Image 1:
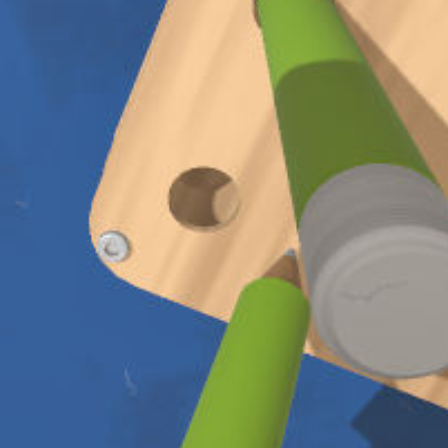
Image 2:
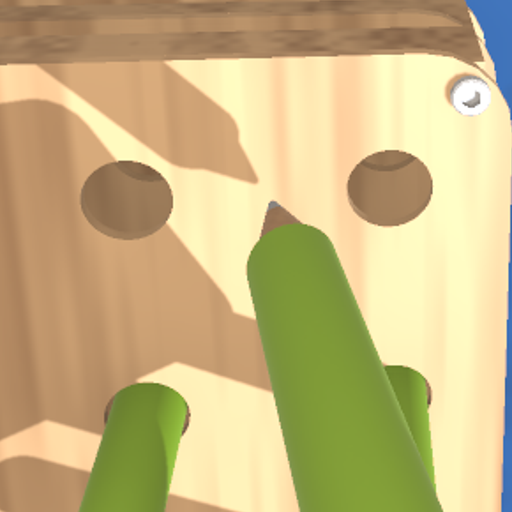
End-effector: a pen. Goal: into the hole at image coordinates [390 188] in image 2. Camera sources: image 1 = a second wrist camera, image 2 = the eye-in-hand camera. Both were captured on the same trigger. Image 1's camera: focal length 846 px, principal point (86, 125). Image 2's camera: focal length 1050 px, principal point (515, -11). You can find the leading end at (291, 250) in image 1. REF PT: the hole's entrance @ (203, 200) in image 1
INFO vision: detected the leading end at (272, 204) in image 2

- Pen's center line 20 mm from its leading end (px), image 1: (269, 325)
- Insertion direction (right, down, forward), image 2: [-0.15, -0.31, 0.94]

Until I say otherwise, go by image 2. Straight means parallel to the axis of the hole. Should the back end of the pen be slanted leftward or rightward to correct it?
It should be slanted leftward.

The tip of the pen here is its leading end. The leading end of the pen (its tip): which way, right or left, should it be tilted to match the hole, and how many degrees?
Right, 11°
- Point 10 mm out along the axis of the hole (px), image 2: (392, 230)
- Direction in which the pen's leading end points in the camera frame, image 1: [0.36, -0.34, 0.87]

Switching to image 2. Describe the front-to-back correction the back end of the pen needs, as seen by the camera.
Leaning away from the camera

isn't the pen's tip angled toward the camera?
no
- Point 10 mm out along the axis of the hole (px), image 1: (202, 230)
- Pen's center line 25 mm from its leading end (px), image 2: (304, 305)
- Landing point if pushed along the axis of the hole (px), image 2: (274, 188)

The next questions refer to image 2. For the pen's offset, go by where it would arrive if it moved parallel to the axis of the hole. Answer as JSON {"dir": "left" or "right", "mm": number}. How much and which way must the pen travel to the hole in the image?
{"dir": "right", "mm": 14.2}

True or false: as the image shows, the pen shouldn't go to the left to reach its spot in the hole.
True
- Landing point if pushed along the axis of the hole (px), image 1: (290, 238)
